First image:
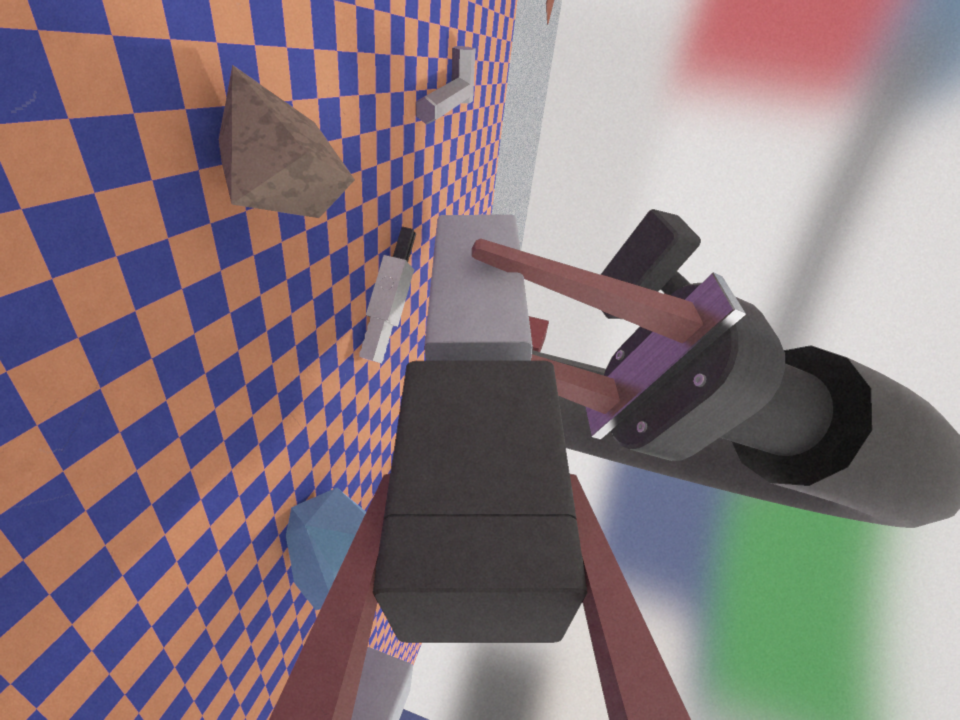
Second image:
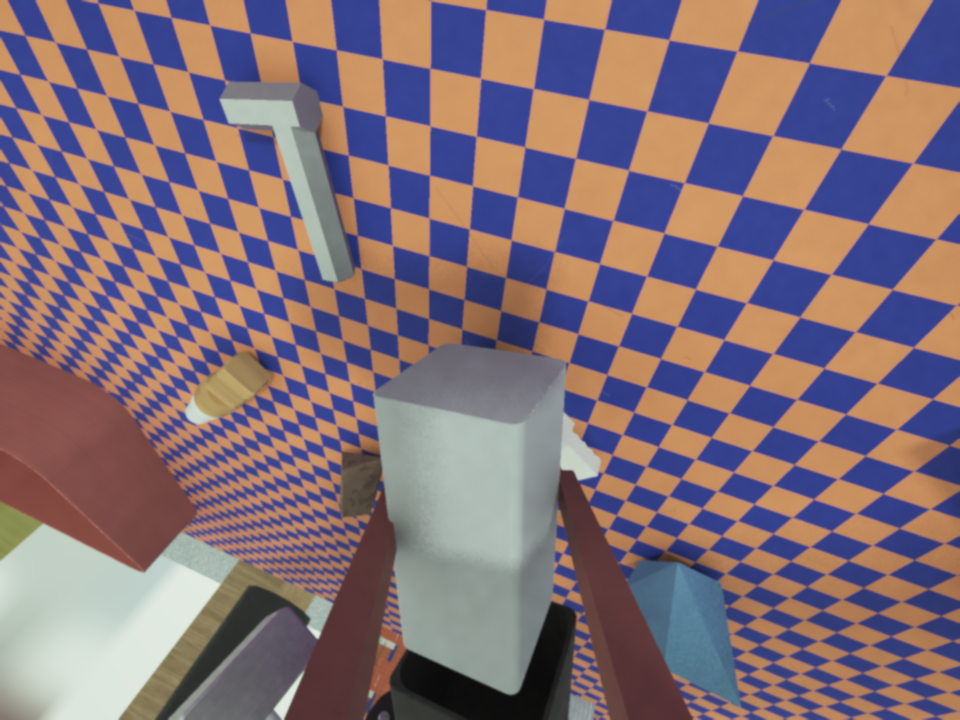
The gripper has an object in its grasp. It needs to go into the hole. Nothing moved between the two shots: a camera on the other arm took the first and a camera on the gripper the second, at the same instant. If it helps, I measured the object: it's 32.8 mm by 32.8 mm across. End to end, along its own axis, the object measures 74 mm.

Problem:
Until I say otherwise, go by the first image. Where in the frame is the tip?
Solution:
[478, 378]
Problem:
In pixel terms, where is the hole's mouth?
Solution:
[479, 405]
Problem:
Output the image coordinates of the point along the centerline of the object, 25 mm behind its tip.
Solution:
[477, 325]
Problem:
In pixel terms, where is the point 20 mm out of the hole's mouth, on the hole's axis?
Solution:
[479, 359]
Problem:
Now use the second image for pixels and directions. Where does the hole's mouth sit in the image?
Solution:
[488, 644]
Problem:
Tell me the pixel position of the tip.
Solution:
[481, 616]
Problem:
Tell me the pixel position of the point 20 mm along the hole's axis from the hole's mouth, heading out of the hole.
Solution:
[487, 593]
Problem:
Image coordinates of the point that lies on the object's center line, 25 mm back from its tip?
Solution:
[480, 548]
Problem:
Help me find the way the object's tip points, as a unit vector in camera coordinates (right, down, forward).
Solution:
[0.02, 0.92, 0.39]
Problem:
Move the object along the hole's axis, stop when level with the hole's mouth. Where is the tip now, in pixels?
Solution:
[482, 639]
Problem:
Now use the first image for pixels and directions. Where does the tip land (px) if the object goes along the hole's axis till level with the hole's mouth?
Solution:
[478, 401]
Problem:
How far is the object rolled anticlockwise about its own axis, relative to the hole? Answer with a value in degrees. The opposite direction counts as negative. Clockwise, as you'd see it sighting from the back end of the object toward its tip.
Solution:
0.0
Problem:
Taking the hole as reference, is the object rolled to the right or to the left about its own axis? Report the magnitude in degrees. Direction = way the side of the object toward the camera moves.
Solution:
0.0°
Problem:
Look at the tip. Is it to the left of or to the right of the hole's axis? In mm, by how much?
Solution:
0.5 mm left
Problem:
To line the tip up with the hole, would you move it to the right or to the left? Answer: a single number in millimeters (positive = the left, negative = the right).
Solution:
-0.5
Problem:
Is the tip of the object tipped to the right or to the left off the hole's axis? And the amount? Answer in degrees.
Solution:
0.6° right
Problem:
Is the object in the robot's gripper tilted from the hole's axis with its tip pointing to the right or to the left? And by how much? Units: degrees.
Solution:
0.6° right
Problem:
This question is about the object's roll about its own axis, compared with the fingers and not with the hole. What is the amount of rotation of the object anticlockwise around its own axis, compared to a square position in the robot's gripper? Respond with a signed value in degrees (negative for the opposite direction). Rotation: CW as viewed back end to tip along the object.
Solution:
-24.9
